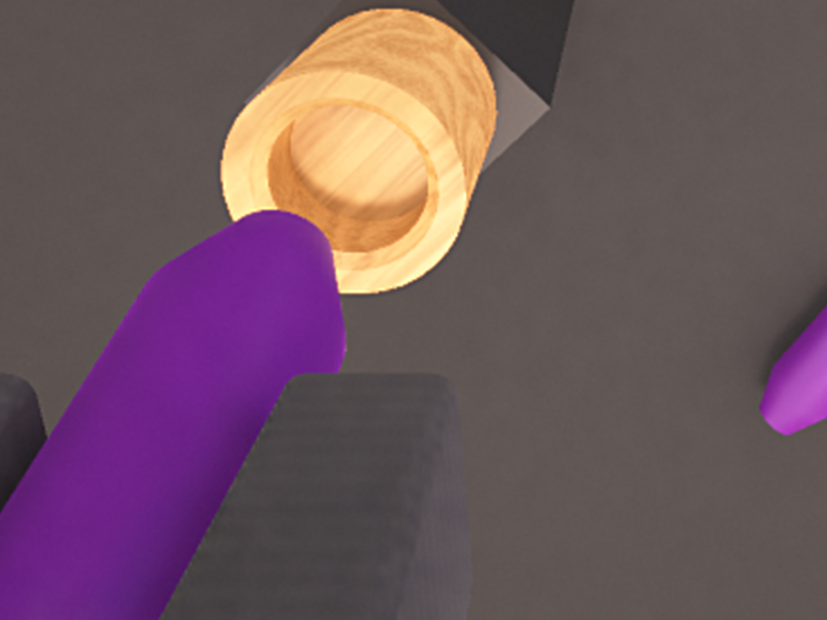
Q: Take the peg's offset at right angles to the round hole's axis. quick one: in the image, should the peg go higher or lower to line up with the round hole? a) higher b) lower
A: b
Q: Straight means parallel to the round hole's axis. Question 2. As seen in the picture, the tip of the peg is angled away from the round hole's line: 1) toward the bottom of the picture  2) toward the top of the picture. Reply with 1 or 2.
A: 2
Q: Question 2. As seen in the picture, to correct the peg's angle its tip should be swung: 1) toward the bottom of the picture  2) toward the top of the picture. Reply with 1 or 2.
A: 1
